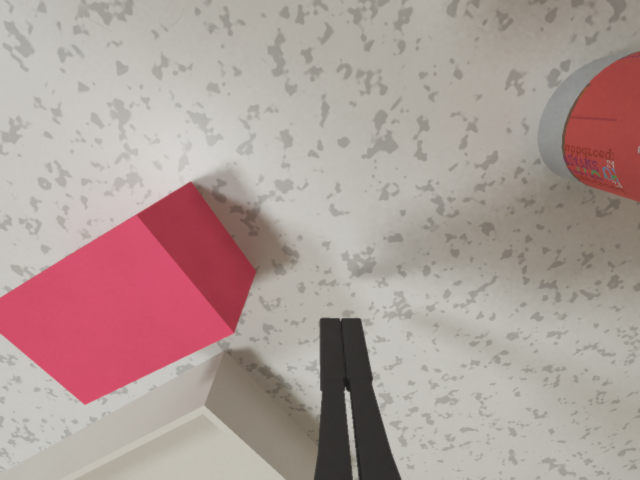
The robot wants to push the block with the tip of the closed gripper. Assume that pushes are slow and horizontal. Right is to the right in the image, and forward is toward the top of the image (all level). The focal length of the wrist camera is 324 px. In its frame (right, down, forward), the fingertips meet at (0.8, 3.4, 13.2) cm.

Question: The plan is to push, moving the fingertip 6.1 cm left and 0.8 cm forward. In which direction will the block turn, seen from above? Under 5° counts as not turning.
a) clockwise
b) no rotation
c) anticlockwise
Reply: b

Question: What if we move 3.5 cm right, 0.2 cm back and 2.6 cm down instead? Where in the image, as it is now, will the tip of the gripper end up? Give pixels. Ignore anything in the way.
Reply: (408, 293)

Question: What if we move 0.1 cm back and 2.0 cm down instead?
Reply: (337, 299)

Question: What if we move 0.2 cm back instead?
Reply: (340, 327)
